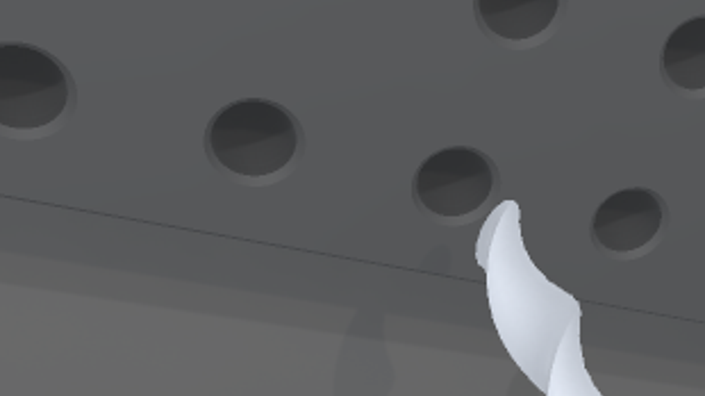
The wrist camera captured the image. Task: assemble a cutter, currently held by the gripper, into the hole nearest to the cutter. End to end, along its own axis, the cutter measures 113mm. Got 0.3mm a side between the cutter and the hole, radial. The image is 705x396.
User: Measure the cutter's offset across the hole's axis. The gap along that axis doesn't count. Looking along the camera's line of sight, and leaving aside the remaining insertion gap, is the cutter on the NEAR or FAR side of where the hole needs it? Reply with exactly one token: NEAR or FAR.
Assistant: NEAR

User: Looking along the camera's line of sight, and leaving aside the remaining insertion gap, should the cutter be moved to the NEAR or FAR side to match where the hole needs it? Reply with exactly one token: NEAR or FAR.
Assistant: FAR
